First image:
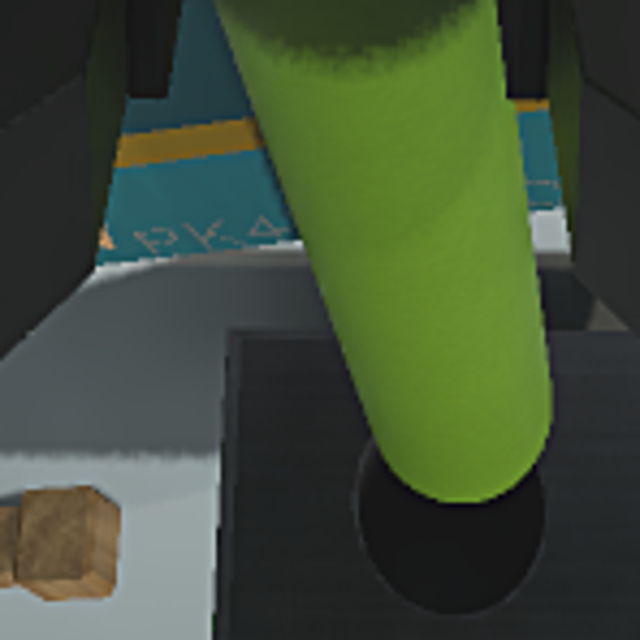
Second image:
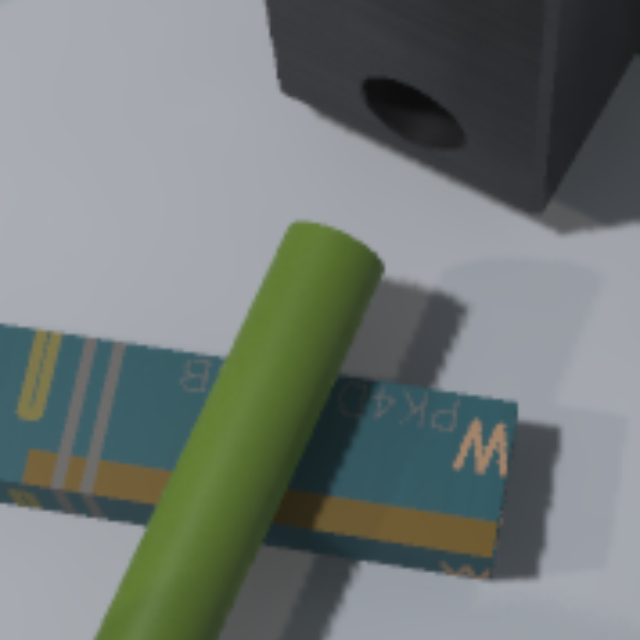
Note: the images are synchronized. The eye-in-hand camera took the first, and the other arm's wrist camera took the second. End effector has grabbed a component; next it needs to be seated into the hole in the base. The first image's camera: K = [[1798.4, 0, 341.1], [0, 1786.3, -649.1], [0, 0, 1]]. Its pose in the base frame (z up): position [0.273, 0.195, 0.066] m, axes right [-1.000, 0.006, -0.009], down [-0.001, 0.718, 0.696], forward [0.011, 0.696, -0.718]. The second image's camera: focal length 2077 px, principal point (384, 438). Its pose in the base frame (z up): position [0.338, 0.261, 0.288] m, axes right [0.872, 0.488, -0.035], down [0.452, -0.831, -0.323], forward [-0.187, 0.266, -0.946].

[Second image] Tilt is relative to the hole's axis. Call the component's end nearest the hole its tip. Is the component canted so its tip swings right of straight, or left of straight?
Left
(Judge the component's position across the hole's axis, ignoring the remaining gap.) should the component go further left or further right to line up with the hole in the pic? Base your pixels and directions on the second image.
further left
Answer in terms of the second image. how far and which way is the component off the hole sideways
1 mm right
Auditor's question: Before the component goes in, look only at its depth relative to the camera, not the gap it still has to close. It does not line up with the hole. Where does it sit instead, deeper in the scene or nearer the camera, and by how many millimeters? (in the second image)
Deeper in the scene, 2 mm
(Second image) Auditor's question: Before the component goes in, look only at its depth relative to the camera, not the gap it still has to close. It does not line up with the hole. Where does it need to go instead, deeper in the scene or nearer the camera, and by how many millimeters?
Nearer the camera, 2 mm
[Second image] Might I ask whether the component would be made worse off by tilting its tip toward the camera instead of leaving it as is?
No
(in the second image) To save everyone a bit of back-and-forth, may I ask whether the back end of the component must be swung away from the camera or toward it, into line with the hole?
Away
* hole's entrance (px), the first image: (451, 502)
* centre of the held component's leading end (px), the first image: (459, 397)
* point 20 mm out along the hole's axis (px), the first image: (460, 435)
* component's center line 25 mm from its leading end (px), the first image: (433, 289)
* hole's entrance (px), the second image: (412, 115)
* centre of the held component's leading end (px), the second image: (335, 250)
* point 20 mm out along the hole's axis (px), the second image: (343, 229)
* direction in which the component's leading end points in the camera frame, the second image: [0.39, -0.88, 0.29]
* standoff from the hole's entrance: 22 mm
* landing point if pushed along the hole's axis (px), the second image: (413, 123)
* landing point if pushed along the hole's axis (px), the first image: (449, 474)
